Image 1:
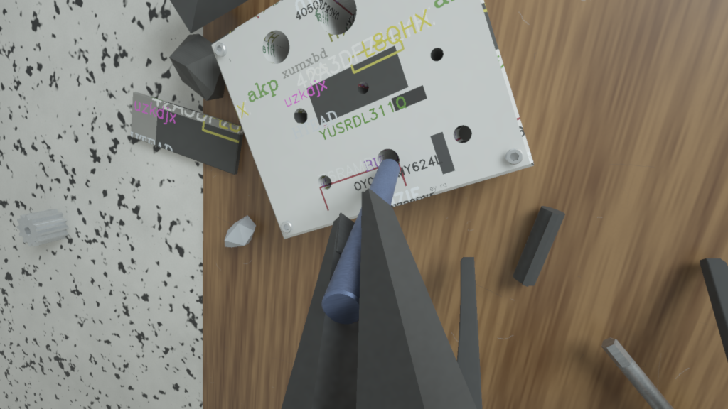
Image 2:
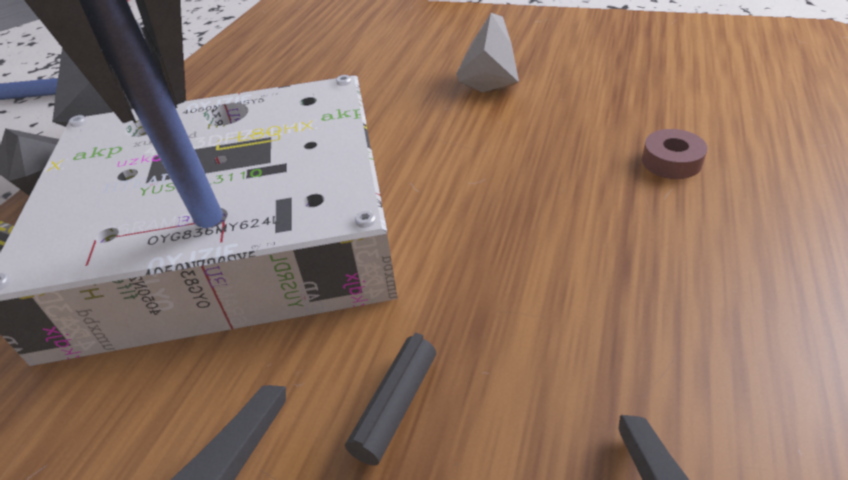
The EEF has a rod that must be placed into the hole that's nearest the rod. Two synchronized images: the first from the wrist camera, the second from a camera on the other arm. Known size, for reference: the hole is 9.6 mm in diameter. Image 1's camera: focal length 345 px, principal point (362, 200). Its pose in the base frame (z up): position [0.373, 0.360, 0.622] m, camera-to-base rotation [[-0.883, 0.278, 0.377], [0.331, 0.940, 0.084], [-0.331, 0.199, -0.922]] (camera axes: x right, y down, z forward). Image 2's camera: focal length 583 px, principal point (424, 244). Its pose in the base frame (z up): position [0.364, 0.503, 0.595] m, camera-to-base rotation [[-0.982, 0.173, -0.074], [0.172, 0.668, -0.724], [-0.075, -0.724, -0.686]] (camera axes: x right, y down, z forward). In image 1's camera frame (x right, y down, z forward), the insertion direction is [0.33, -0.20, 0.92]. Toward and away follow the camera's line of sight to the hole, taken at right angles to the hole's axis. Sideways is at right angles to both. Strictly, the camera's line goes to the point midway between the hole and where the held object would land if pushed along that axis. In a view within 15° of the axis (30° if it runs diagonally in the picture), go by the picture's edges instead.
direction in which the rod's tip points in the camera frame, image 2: [-0.03, 0.54, 0.84]
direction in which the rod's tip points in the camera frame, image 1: [0.18, -0.42, 0.89]
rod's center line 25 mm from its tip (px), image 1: (380, 193)
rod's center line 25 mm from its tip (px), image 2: (180, 161)
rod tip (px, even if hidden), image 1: (389, 168)
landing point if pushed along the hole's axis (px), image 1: (391, 167)
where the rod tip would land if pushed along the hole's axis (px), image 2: (211, 224)
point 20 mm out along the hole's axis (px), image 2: (188, 163)
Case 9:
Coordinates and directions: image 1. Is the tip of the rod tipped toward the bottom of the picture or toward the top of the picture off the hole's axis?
up
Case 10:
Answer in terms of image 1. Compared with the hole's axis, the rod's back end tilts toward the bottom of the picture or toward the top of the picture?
down
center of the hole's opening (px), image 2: (211, 217)
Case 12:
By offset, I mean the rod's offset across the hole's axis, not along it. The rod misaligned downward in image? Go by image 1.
Yes
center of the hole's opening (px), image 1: (388, 160)
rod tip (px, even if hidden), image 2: (208, 217)
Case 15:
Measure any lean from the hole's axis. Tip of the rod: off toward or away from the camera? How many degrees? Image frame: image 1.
Away, 2.9°
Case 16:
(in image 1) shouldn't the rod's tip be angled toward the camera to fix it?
yes
